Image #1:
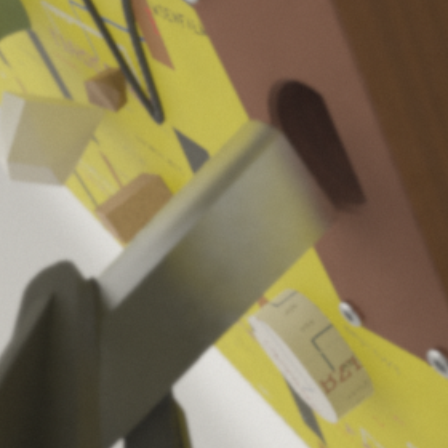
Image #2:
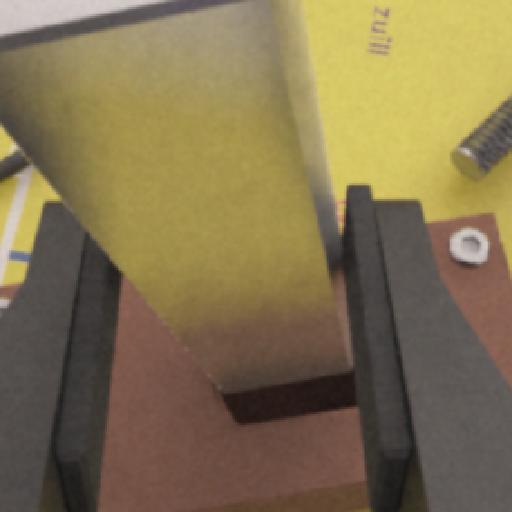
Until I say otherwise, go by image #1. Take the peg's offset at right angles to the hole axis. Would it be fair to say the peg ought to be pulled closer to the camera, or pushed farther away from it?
pulled
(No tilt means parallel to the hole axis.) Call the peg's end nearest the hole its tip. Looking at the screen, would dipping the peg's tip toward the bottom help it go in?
Yes
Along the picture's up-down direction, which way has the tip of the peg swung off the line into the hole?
Upward
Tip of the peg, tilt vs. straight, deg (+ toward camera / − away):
3°
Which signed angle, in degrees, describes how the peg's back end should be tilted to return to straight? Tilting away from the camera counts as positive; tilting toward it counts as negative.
-3°
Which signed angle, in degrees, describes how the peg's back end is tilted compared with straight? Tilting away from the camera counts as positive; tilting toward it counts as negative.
+3°
